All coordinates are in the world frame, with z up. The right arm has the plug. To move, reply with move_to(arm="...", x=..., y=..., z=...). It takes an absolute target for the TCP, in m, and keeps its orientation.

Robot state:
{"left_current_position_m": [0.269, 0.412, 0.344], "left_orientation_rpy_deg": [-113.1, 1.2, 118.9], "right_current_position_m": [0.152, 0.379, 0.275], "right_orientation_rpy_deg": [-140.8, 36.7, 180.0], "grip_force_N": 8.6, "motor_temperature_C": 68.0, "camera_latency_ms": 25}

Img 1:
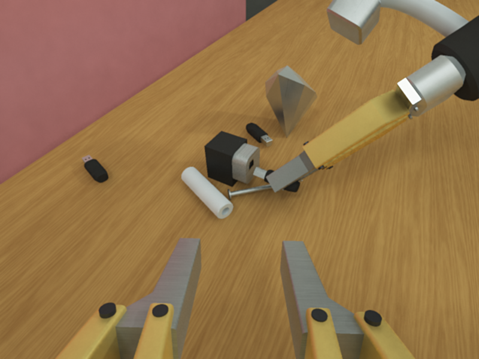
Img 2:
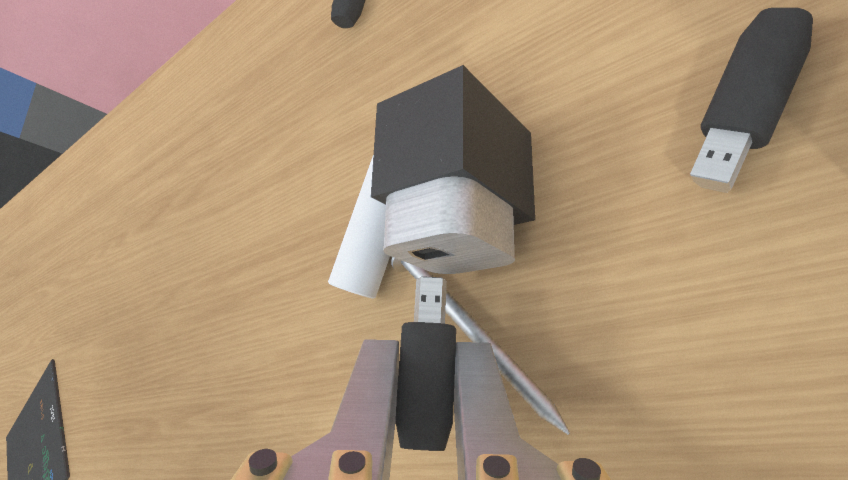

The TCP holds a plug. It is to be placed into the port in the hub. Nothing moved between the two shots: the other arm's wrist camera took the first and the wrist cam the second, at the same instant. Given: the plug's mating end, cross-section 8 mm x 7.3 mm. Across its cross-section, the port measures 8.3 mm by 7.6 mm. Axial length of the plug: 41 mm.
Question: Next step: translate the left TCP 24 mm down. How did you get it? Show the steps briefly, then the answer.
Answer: Now at [0.269, 0.412, 0.344]
Move by [0.000, 0.000, -0.024]
x: 0.269 + 0.000 = 0.269
y: 0.412 + 0.000 = 0.412
z: 0.344 - 0.024 = 0.320
=> move_to(arm="left", x=0.269, y=0.412, z=0.320)
